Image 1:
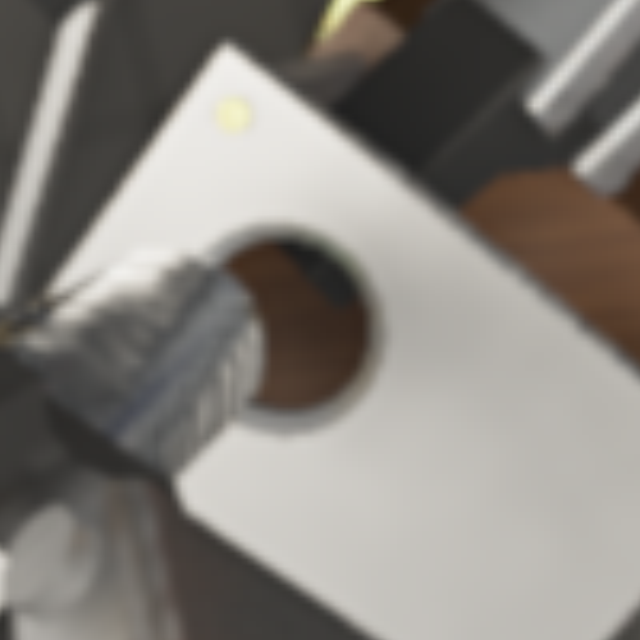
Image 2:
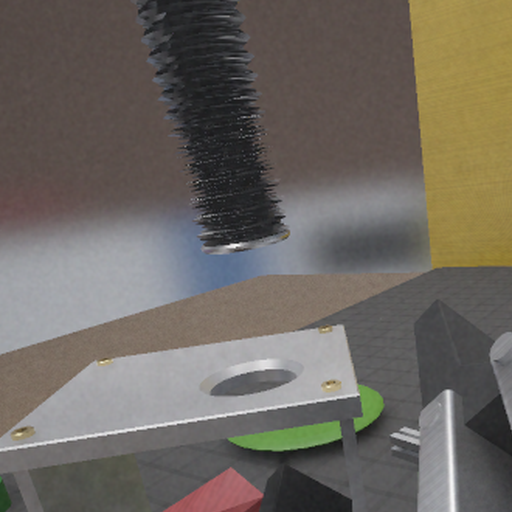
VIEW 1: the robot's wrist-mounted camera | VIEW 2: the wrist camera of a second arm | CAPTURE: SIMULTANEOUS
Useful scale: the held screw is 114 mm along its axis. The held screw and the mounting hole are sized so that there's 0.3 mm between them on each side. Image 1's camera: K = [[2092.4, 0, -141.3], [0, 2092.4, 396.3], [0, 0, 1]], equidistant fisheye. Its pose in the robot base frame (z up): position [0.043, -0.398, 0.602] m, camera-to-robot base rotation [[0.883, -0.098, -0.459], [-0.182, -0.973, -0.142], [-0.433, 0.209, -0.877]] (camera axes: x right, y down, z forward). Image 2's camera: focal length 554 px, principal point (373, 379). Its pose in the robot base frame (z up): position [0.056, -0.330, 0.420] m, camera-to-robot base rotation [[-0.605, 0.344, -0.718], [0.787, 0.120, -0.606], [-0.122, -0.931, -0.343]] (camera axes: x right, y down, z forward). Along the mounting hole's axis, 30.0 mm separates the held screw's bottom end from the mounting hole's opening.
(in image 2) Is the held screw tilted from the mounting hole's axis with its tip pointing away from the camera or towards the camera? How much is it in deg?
Away, 3 deg
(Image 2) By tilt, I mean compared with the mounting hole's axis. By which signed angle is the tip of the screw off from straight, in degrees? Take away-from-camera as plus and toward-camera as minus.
+3°
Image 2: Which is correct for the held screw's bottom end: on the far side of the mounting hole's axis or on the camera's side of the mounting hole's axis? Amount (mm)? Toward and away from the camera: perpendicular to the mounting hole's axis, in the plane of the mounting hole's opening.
Camera's side, 1 mm
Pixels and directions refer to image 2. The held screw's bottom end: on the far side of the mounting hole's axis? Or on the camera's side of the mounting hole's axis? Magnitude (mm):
Camera's side, 1 mm
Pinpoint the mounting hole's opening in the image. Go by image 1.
(278, 329)
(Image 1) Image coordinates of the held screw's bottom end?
(168, 347)
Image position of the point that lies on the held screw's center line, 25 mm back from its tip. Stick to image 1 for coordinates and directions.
(100, 397)
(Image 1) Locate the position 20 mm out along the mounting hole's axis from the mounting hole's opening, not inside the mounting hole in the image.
(230, 364)
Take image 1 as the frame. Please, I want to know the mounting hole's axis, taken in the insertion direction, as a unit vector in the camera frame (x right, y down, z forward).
[0.43, -0.21, 0.88]
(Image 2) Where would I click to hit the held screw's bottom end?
(247, 244)
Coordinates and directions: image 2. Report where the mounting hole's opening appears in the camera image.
(252, 376)
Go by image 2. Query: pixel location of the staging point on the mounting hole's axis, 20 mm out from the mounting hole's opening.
(234, 292)
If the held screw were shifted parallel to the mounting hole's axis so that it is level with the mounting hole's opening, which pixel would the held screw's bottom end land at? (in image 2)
(272, 374)
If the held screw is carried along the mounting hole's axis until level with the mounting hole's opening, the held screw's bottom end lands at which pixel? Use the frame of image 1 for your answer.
(248, 297)
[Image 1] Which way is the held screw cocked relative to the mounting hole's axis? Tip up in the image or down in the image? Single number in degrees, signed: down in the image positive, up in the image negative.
1
